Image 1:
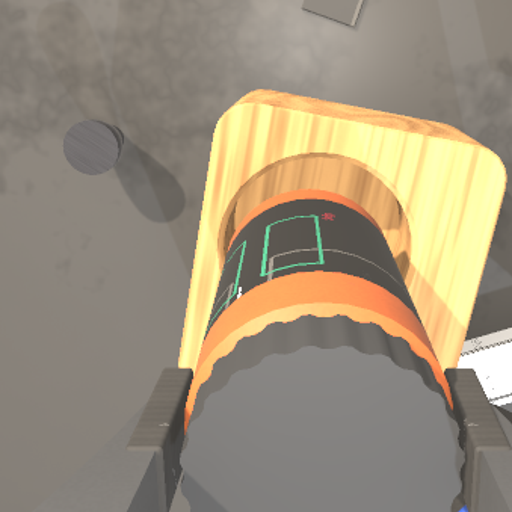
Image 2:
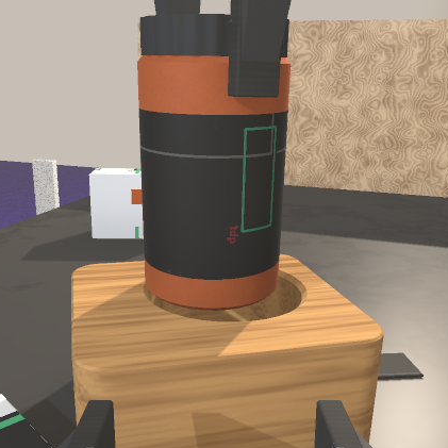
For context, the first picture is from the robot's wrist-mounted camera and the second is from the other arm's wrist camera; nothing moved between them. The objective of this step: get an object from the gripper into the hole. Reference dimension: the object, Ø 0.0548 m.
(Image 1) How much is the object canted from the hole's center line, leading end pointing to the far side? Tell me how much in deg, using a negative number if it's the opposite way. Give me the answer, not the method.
-1
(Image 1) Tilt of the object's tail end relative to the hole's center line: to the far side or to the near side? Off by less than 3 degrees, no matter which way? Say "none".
none
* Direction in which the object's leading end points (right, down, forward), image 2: [-0.01, 0.94, 0.35]
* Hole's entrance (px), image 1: (318, 251)
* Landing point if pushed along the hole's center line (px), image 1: (308, 265)
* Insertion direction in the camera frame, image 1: [-0.01, -0.24, 0.97]
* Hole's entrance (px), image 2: (225, 286)
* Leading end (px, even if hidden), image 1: (308, 266)
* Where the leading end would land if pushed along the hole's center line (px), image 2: (211, 285)
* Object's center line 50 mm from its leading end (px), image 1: (313, 339)
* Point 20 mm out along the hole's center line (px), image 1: (318, 273)
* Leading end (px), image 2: (211, 283)
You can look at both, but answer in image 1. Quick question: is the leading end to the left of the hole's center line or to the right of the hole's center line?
Left
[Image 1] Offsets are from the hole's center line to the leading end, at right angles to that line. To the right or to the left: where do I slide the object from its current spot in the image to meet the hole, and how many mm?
To the right, 3.2 mm
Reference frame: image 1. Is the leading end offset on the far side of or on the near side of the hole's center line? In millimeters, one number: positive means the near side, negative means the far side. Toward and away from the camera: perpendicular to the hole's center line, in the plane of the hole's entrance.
-4.8
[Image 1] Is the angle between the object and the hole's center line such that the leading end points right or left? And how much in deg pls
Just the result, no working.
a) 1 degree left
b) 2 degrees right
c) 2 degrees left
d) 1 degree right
c
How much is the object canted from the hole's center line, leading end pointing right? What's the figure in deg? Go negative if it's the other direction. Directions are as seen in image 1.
-2
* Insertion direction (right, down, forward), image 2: [-0.02, 0.95, 0.31]
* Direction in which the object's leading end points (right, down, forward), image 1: [-0.04, -0.26, 0.96]
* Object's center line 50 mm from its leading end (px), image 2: (212, 163)
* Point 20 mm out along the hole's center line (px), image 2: (226, 240)
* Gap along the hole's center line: 1.2 mm
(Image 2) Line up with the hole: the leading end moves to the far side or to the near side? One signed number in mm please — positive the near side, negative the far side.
0.7
